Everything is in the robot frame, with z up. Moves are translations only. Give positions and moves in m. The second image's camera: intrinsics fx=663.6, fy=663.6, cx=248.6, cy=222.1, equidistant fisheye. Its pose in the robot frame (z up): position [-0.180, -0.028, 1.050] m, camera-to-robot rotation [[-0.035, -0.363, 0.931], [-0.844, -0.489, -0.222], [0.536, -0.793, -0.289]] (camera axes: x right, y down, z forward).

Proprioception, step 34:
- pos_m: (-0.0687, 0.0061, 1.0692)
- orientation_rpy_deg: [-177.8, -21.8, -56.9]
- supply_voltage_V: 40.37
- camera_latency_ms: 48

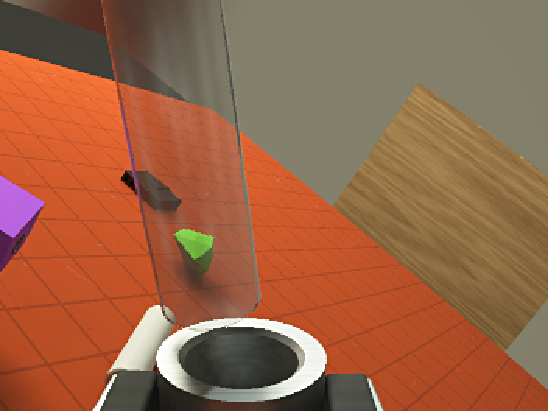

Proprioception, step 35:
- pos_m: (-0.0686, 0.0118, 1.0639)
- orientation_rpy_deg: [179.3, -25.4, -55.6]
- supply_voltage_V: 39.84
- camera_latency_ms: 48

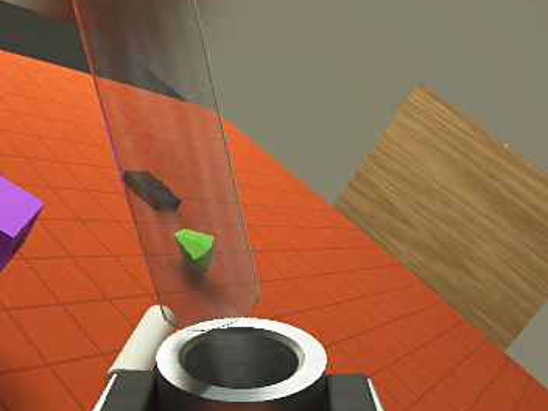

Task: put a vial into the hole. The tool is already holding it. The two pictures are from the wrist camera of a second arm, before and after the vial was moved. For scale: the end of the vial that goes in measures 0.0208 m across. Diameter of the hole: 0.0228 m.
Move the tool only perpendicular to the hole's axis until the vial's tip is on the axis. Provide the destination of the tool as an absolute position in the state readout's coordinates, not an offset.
(-0.0785, 0.0070, 1.0675)
